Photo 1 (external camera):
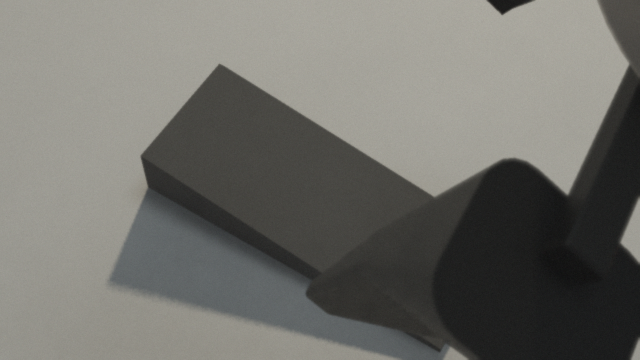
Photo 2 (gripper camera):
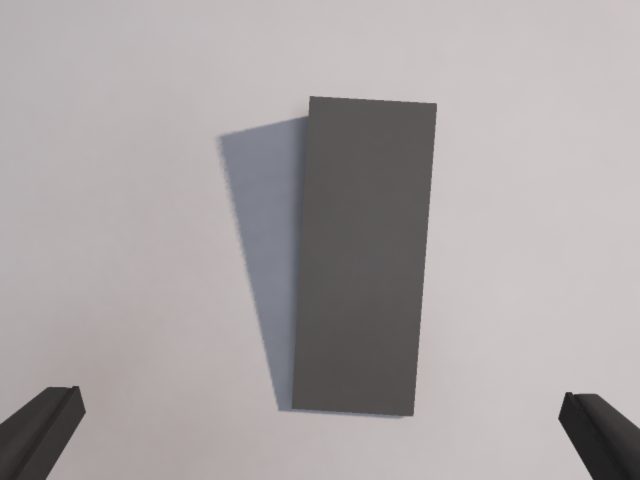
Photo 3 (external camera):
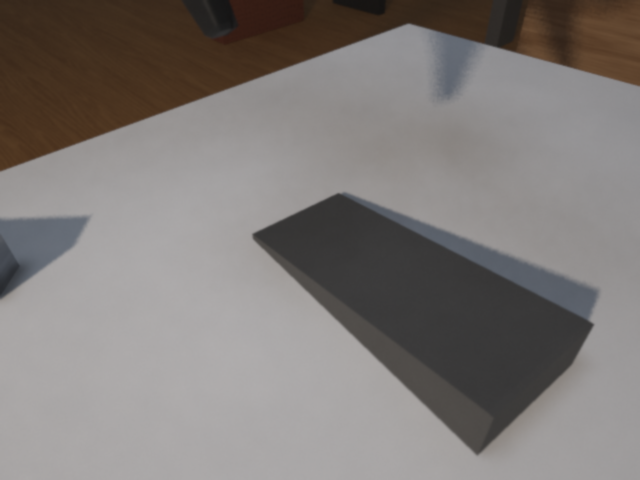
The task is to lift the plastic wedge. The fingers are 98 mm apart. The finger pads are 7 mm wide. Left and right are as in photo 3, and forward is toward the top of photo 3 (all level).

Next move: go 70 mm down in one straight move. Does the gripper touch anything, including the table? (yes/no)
no
